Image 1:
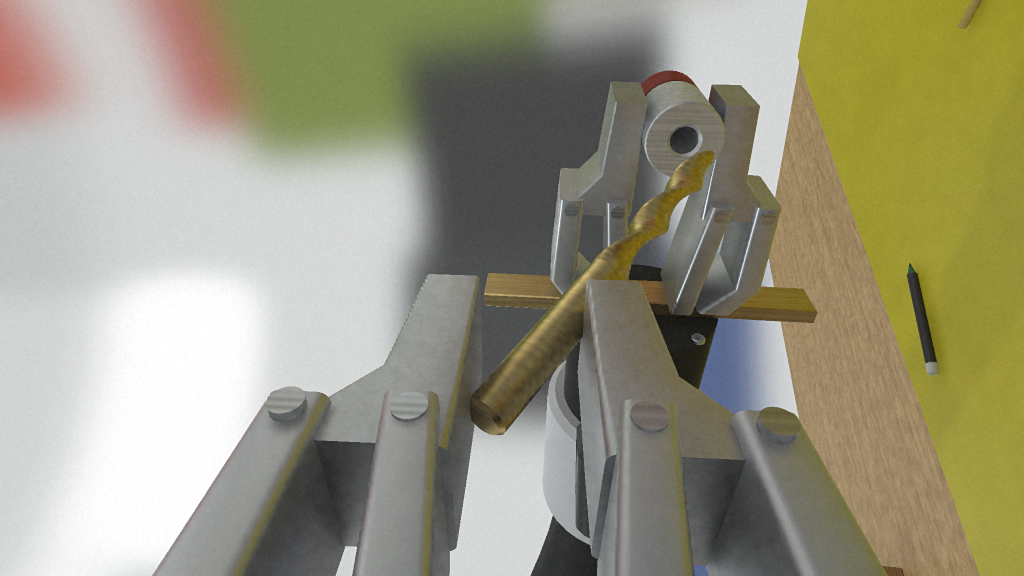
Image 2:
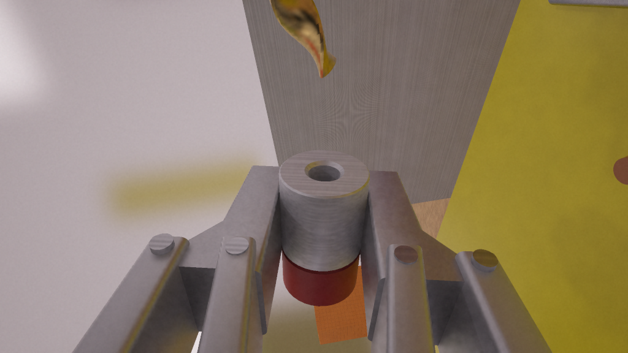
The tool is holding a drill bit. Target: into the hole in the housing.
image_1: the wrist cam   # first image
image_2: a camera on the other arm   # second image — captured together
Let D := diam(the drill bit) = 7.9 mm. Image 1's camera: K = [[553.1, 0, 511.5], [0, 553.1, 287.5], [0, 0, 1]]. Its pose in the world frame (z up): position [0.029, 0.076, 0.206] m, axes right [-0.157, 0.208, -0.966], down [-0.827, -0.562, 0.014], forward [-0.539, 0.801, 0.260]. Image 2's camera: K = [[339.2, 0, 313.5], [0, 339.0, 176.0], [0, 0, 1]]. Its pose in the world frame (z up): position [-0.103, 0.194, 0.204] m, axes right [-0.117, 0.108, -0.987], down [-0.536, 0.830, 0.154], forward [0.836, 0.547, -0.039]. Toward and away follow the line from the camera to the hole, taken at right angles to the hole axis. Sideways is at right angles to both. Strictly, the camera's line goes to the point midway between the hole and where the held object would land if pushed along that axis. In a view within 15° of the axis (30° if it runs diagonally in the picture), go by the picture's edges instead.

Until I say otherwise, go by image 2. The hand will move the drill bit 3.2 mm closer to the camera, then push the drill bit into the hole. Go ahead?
Not yet. Tilt the drill bit's back end 31 degrees right and 11 degrees farther from the camera, pivoting on its leading end. Then make that move, and guide it straight in.
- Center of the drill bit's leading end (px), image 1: [703, 161]
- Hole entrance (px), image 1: [684, 141]
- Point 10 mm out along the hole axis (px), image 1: [691, 153]
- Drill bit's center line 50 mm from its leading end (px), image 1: [608, 273]
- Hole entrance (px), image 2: [324, 170]
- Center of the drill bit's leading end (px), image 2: [328, 67]
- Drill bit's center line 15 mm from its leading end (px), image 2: [291, 3]
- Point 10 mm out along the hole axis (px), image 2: [326, 134]
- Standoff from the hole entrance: 24.8 mm
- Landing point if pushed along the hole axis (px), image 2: [323, 164]
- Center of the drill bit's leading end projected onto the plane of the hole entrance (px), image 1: [686, 130]

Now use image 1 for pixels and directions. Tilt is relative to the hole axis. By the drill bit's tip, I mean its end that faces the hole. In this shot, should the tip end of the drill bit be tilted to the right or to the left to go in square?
It should be tilted to the left.

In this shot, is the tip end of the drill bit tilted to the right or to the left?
It's tilted to the right.
